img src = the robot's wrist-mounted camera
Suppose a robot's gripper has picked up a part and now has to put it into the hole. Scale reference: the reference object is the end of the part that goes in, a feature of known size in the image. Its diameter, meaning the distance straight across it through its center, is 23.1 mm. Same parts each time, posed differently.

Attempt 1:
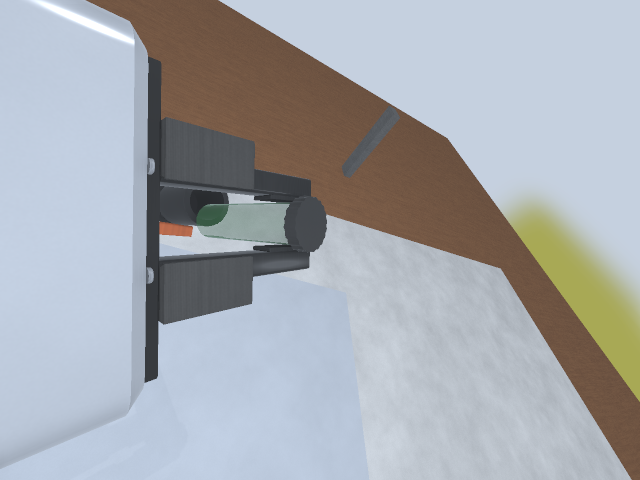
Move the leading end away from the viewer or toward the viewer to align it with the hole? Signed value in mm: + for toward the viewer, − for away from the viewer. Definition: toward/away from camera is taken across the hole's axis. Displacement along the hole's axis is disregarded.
0
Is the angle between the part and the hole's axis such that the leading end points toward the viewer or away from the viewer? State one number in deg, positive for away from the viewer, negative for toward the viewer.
-4
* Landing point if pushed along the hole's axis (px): (208, 220)
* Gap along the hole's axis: 2 mm

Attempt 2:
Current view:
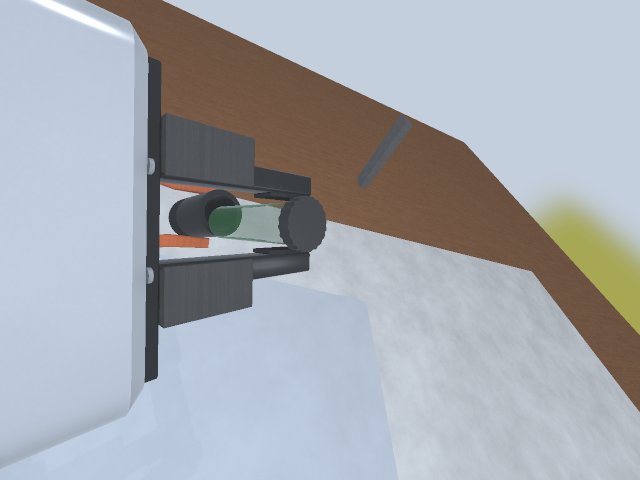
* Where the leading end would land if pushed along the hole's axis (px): (222, 222)
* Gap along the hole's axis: 1 mm

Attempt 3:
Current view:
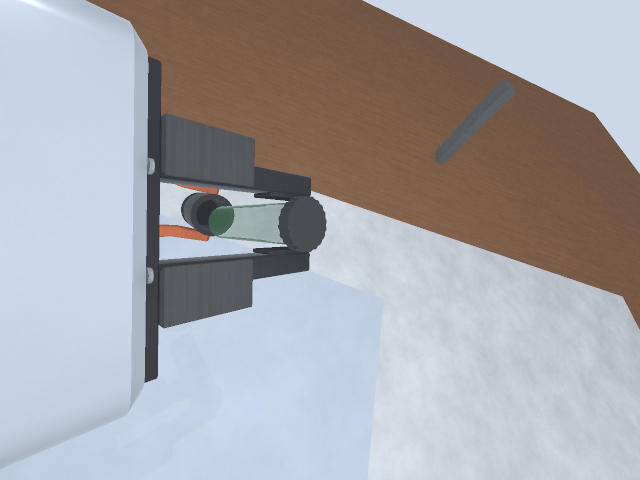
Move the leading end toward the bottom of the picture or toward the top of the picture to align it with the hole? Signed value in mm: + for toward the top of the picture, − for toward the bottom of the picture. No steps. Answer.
3
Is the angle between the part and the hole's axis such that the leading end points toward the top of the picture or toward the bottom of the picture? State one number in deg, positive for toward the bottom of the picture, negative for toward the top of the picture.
5
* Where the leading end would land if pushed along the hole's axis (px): (214, 218)
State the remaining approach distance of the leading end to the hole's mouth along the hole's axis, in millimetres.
Hard to tell from nearly end-on: about 15 to 40 mm. A look from the side would settle it.

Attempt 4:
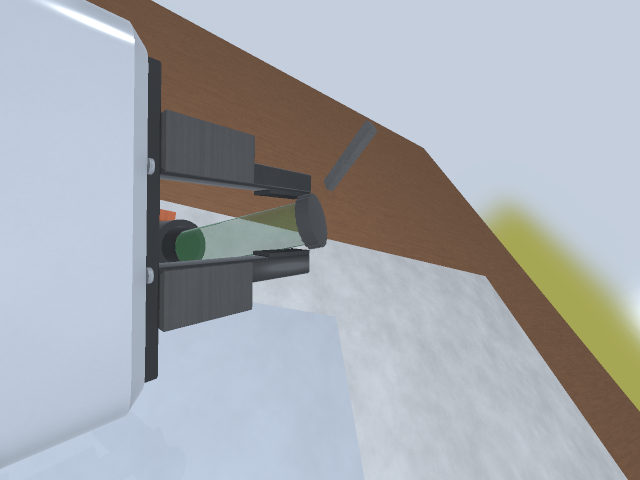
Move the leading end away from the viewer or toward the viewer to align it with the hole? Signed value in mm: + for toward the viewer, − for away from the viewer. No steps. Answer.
-1
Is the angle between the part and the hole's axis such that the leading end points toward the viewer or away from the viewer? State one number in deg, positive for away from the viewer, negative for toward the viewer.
-17
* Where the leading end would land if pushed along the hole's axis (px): (180, 249)
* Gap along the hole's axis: 10 mm

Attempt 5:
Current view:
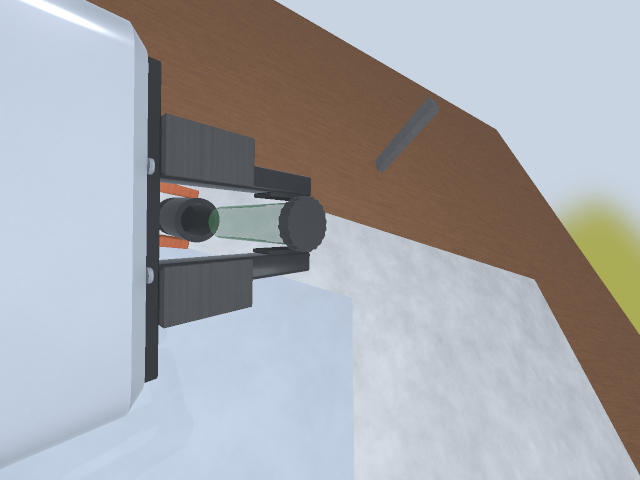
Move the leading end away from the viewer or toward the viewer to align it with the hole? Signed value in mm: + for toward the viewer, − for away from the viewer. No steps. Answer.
8
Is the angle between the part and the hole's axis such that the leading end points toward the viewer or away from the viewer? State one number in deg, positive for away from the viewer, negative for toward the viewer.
-3
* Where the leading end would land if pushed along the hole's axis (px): (209, 220)
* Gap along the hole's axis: 24 mm
